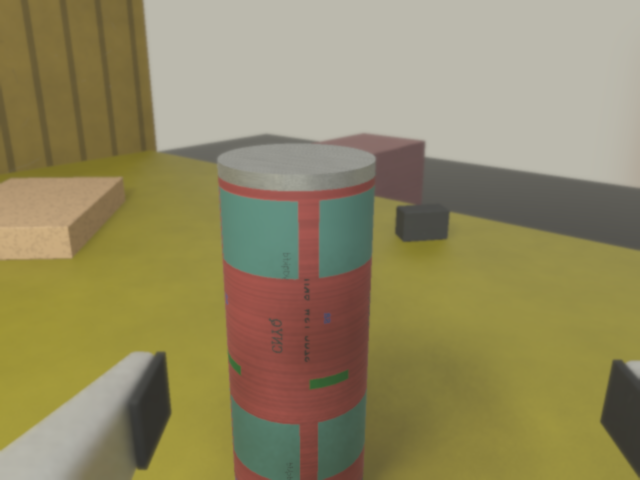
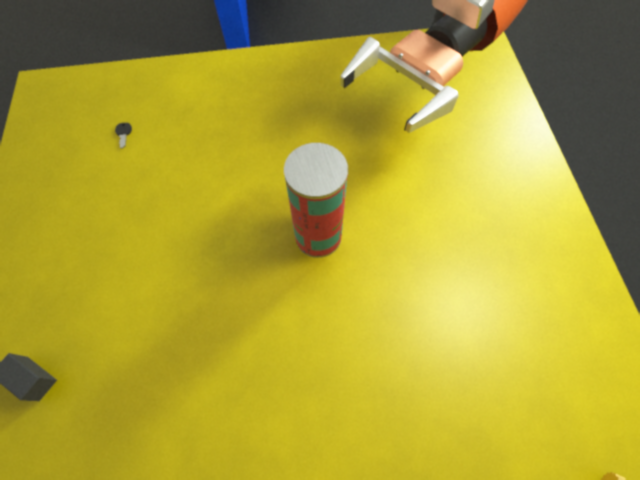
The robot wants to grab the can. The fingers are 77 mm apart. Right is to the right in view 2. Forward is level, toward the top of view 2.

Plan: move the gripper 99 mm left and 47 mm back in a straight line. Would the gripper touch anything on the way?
Yes
